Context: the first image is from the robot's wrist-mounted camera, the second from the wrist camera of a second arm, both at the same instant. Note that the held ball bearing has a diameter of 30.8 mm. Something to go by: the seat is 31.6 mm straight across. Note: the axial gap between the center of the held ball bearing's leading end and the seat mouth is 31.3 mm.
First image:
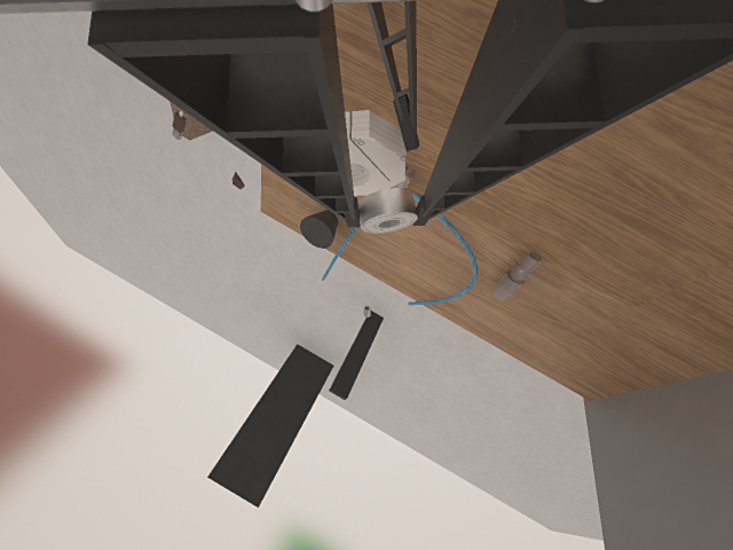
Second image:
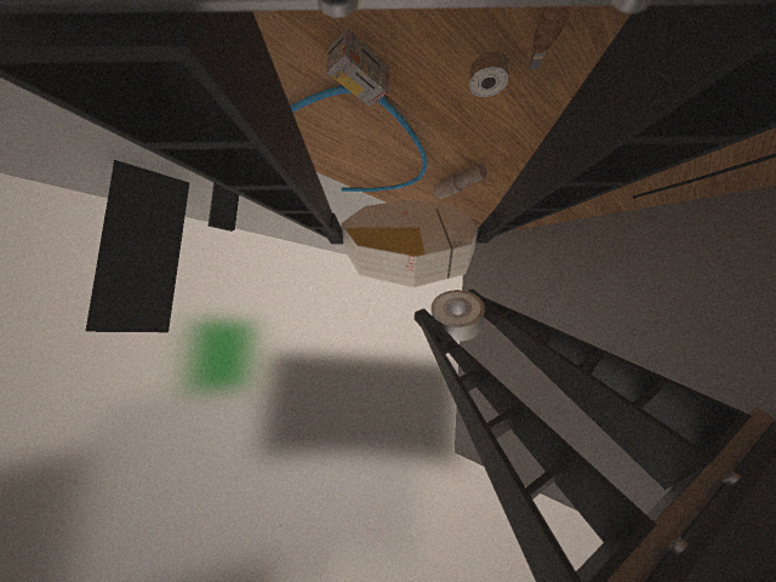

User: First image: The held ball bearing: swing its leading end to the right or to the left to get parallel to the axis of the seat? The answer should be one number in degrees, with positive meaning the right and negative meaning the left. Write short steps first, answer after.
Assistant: Leading end at (385, 201)
10 mm back along its center line: (388, 219)
If it were straight, that would be at (385, 219)
The difference has a component of 3.1 px to the right
At about 1.84 px/mm, that's 3.1 / 1.84 = 1.7 mm
Its rear end leans asin(1.7 / 10) = 10° that way, so its leading end points to the left
Answer: 10

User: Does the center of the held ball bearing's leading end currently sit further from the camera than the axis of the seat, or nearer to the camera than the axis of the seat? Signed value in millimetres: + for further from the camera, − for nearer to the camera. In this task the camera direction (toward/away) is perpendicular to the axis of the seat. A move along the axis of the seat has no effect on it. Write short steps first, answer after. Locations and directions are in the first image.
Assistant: The first image: leading end at (385, 201), seat at (347, 175)
The second image: leading end at (457, 307), seat at (399, 249)
Let g be the gap along the axis, d the offset away from the first image's camera, and s the offset to the right in the first image
s ≈ 22.9 mm
In the first image it looks 12.6 mm out along the axis: 0.87 g + 0.49 d - 0.03 s = 12.6
In the second image it looks 33.3 mm out along the axis: 0.88 g - 0.4 d - 0.25 s = 33.3
Solving: g = 31.4 mm, d = -28.6 mm
Answer: -28.6
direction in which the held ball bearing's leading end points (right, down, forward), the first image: [-0.16, -0.97, 0.15]
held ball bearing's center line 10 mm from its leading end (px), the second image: (457, 318)
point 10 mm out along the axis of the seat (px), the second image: (399, 265)
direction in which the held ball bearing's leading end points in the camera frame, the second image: [-0.15, -0.75, -0.65]
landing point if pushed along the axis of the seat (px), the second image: (465, 261)
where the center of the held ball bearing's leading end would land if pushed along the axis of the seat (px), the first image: (384, 149)
